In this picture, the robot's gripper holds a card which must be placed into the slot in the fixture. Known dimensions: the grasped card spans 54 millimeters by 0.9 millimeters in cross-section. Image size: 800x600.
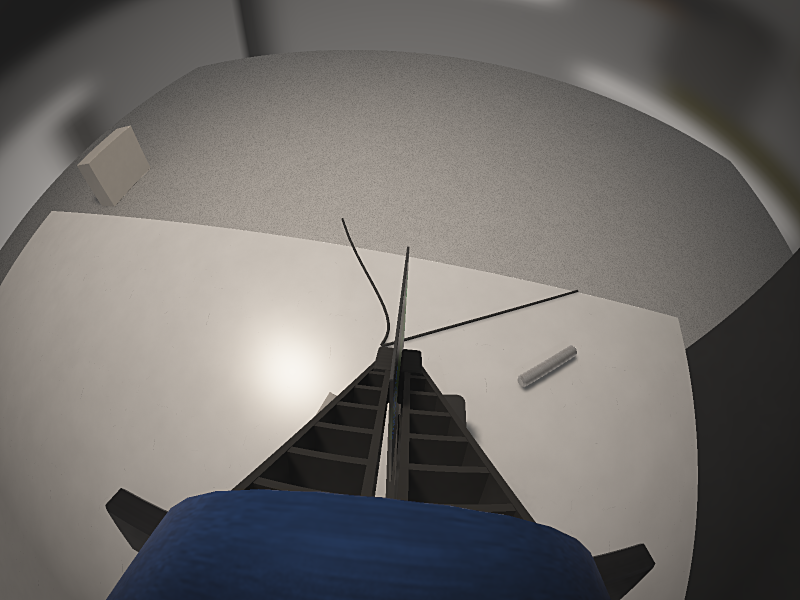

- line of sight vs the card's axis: 24 deg
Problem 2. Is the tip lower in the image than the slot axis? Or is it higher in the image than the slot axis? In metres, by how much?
lower, 0.0009 m
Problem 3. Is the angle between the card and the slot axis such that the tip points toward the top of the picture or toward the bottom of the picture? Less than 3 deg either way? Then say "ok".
down
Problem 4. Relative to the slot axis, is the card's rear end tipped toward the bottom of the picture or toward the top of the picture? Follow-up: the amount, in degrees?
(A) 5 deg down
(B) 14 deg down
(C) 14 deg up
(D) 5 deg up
C
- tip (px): (395, 429)
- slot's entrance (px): (398, 448)
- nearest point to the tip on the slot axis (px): (401, 427)
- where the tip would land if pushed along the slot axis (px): (394, 449)
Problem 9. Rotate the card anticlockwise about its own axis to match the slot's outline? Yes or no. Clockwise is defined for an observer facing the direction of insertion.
yes
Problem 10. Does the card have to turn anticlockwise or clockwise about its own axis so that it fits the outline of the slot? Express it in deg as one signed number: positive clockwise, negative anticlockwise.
-4
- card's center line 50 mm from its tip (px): (398, 372)
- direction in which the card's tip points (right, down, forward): [-0.03, 0.73, 0.68]
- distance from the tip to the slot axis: 0.0030 m
